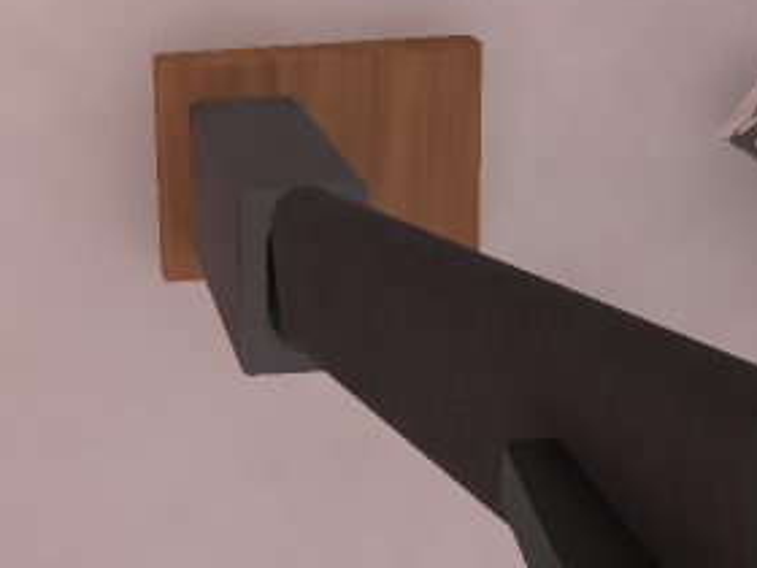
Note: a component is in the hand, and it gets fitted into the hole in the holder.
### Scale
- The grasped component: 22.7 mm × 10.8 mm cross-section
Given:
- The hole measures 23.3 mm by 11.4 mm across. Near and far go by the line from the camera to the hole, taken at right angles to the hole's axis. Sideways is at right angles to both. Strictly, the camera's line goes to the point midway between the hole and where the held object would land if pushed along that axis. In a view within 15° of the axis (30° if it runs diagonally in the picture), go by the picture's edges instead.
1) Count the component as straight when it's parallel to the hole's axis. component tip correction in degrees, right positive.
11.5

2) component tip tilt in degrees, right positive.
-11.5

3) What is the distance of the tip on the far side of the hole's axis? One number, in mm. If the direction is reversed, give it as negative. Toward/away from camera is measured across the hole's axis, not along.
-14.4

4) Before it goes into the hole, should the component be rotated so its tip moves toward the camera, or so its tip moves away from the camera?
It should be rotated so its tip moves toward the camera.

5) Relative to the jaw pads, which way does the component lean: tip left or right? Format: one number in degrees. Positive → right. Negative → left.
-4.7

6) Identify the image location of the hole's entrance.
(304, 281)

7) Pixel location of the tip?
(313, 269)

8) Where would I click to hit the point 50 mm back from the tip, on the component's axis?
(520, 396)

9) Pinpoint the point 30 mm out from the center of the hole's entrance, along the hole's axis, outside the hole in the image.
(374, 400)

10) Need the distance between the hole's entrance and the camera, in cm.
18.9 cm

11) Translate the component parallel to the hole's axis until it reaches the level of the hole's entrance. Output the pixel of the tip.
(272, 201)

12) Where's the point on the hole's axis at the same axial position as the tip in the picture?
(349, 357)
